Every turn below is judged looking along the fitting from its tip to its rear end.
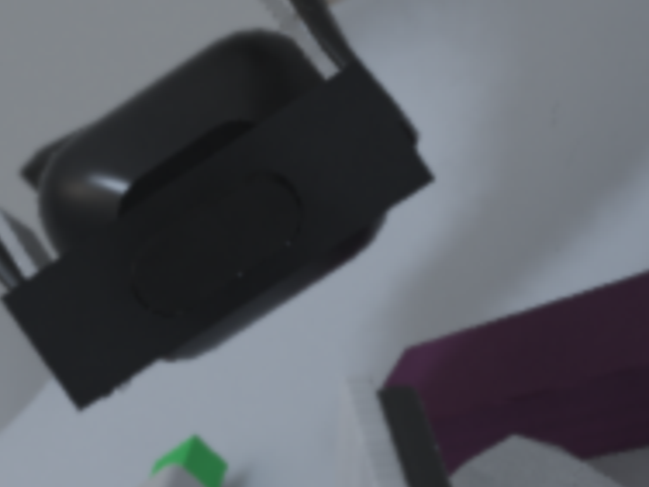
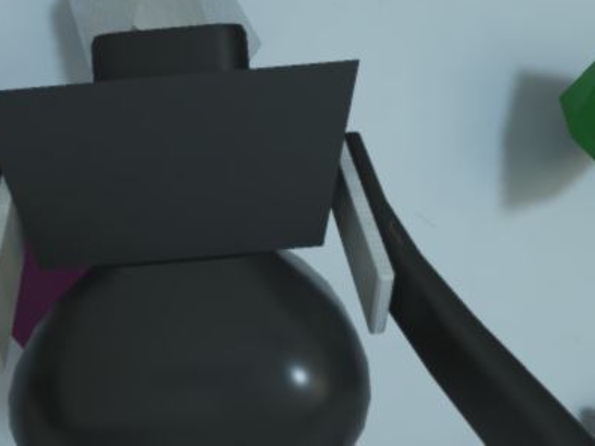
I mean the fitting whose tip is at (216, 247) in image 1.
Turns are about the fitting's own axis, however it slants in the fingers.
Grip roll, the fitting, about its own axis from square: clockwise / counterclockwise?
Clockwise
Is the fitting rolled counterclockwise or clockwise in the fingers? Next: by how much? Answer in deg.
Clockwise, 6 deg
